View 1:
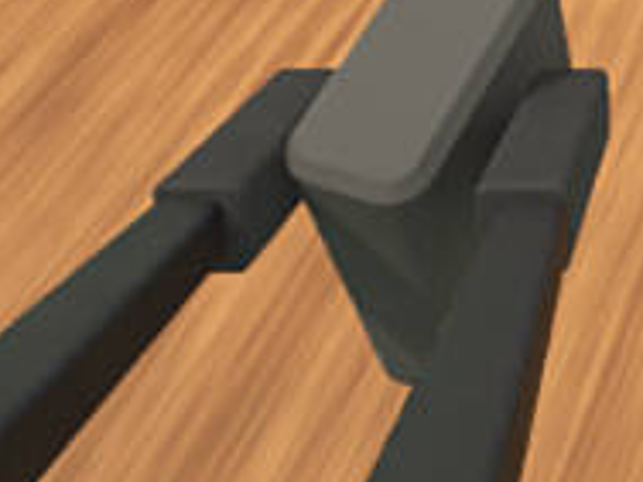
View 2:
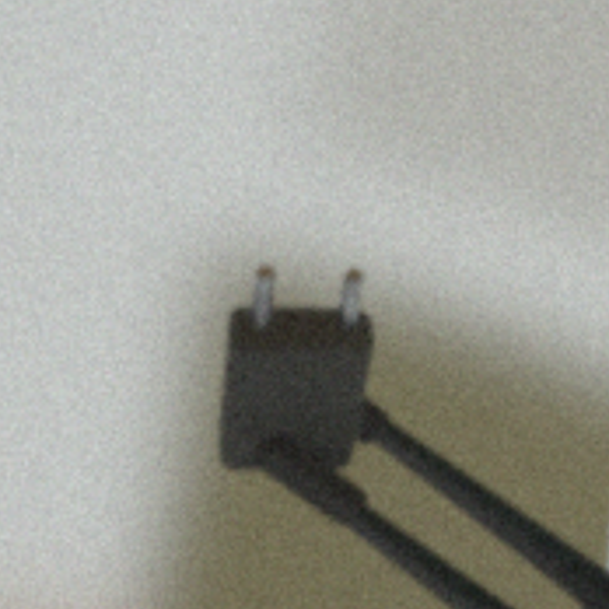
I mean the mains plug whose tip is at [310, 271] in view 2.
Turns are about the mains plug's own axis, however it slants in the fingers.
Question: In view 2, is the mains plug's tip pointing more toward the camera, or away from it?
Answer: Toward
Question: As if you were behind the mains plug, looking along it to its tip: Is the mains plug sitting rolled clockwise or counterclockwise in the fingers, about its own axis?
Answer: Clockwise
